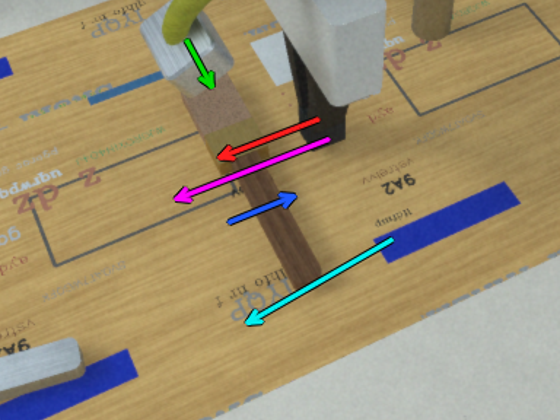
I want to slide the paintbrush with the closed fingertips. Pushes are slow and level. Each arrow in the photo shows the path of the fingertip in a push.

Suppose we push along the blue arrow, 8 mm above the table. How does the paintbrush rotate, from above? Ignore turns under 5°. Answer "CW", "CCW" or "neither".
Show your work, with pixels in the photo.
The push goes from (229, 222) to (293, 196).
In the photo, it goes mostly right.
The center of mass is at (246, 164).
The push's line passes below the center of mass.
Pushing right, below the center of mass, turns it counterclockwise.
Answer: CCW
